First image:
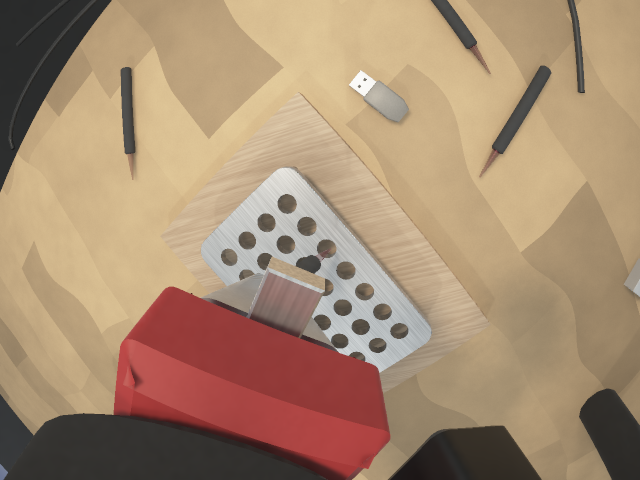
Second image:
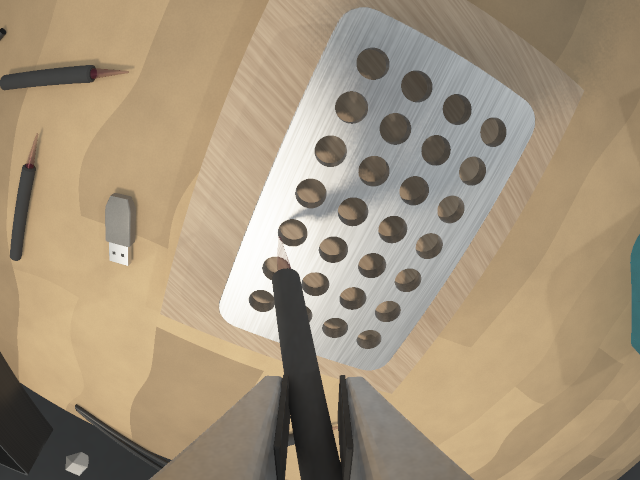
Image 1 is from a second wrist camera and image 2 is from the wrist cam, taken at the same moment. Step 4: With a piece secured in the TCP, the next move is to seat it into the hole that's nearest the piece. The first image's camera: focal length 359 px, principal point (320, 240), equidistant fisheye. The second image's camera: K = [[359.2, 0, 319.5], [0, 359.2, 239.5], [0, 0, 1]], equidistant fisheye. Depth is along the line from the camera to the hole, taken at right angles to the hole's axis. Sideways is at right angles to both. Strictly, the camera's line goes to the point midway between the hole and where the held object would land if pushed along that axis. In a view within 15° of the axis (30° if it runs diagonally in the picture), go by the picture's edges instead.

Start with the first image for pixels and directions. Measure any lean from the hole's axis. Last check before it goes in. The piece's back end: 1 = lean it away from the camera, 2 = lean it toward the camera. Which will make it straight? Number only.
2

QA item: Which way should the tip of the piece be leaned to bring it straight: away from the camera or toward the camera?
The tip should be leaned 11° away from the camera.

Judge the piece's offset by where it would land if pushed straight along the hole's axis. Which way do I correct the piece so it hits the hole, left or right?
left

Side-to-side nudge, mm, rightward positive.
-2.0 mm

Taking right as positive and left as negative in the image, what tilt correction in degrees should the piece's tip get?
-13°

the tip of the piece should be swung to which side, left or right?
left

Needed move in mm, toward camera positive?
-3.9 mm

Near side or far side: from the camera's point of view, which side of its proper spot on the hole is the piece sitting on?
Near side

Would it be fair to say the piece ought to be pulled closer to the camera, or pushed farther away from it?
pushed
